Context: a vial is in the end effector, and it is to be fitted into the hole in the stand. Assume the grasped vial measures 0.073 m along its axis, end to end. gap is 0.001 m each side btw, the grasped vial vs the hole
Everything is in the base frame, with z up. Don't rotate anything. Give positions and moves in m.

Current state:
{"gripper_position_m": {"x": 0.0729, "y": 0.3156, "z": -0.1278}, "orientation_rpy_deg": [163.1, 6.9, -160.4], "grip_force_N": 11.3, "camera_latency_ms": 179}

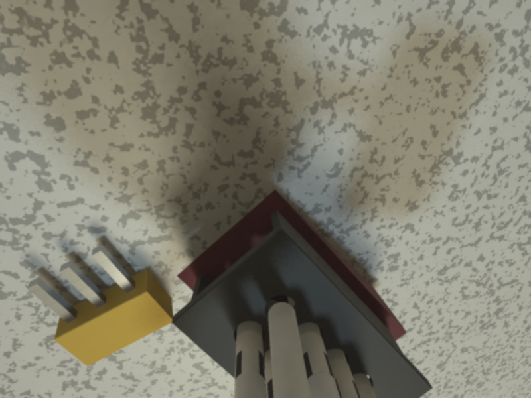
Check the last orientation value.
[163.1, 6.9, -160.4]
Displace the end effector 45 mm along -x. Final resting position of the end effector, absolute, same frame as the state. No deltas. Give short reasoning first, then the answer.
Now at {"x": 0.0729, "y": 0.3156, "z": -0.1278}
Move by {"x": -0.0450, "y": 0.0000, "z": 0.0000}
x: 0.0729 - 0.0450 = 0.0279
y: 0.3156 + 0.0000 = 0.3156
z: -0.1278 + 0.0000 = -0.1278
Answer: {"x": 0.0279, "y": 0.3156, "z": -0.1278}
